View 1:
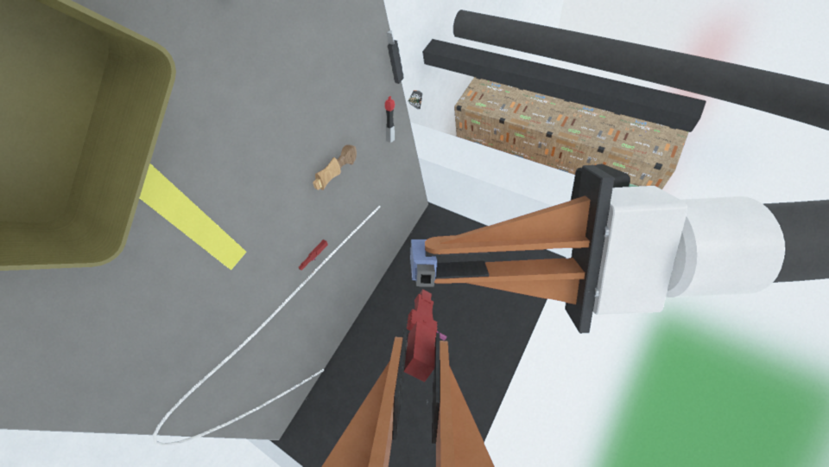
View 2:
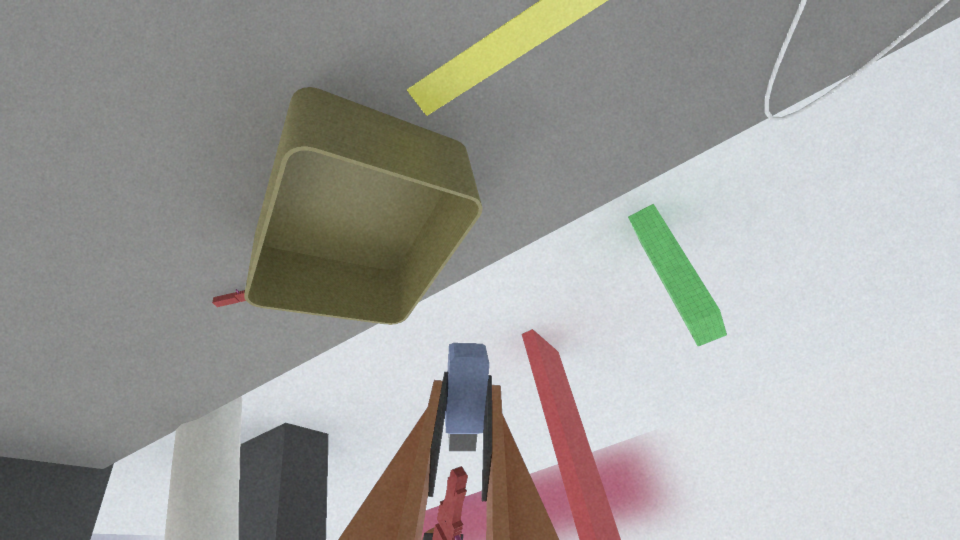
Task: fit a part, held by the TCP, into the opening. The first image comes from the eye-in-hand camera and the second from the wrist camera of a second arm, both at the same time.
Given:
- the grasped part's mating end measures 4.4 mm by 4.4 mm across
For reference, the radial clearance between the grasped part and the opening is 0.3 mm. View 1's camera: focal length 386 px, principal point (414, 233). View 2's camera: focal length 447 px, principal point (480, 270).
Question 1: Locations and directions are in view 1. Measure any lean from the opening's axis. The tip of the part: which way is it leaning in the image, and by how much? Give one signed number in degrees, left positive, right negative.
-6°

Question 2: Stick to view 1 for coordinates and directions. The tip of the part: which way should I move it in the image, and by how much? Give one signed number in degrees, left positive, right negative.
6°

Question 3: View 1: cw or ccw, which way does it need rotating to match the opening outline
ccw

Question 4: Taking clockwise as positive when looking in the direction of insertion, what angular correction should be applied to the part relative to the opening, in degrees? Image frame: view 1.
-27°

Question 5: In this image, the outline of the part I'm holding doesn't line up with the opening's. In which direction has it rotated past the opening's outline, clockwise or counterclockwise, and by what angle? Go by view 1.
Clockwise, 27°.

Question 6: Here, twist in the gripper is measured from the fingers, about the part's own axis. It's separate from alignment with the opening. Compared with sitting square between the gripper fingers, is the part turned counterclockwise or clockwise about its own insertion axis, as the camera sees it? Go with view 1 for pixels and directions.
Clockwise

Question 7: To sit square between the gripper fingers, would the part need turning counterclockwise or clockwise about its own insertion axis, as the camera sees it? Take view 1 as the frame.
Counterclockwise

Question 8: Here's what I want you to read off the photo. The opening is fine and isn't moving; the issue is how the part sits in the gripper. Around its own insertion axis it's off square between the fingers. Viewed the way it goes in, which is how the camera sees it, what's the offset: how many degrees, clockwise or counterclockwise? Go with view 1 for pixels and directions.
27 degrees clockwise

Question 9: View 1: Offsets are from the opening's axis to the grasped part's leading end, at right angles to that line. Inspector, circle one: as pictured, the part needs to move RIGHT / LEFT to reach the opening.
Right

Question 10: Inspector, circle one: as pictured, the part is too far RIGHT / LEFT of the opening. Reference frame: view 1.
Left

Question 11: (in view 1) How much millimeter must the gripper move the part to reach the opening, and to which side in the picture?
1.7 mm to the right

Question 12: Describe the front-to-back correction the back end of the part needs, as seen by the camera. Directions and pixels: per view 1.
Leaning away from the camera

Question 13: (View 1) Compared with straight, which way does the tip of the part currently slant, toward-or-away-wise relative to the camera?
Away from the camera

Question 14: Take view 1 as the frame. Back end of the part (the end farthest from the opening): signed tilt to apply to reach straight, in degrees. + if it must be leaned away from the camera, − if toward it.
6°
